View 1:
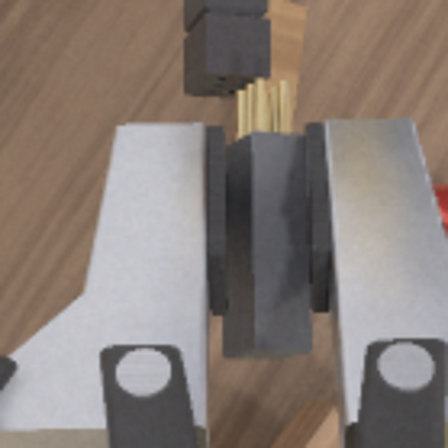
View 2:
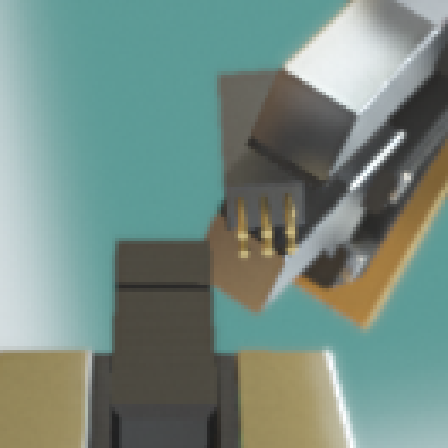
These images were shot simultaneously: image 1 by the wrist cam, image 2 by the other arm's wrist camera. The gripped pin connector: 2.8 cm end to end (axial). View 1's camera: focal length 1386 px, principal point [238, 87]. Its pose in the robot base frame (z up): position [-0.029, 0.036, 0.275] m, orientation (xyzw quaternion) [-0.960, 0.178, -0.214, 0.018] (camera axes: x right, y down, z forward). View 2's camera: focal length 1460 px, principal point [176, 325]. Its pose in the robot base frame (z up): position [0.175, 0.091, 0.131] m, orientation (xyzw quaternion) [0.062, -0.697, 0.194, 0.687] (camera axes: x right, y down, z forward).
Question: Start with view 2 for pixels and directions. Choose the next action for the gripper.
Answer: Twist the gripped pin connector 6° counterclockwise, as seen from its tail end. Shift the gripped pin connector 11 mm left. Then guide it straight in.
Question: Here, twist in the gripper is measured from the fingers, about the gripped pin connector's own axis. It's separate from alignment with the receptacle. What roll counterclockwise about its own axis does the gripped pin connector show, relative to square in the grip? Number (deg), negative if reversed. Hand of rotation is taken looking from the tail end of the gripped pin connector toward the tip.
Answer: -23
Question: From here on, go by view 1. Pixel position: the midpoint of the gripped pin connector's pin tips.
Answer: [262, 86]
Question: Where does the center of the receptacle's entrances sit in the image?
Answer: [226, 86]
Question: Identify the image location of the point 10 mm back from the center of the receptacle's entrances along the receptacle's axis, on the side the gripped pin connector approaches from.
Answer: [227, 174]
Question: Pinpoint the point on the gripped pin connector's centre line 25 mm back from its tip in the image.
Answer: [265, 328]
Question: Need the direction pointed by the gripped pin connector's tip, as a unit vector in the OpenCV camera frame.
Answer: [-0.01, -0.97, 0.26]
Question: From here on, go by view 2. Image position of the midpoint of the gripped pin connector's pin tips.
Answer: [267, 243]
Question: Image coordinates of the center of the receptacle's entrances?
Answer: [162, 265]
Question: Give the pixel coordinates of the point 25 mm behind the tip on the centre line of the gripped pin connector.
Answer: [255, 103]
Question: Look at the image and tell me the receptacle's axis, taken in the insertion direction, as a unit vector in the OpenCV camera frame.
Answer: [0.01, 0.70, -0.72]
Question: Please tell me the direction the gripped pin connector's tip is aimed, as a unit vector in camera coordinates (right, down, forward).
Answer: [0.01, 0.70, -0.72]
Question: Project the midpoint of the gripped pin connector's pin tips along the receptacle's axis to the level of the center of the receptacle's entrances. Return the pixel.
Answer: [269, 261]
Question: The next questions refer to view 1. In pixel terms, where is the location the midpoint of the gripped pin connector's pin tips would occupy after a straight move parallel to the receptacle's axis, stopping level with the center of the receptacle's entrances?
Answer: [261, 60]
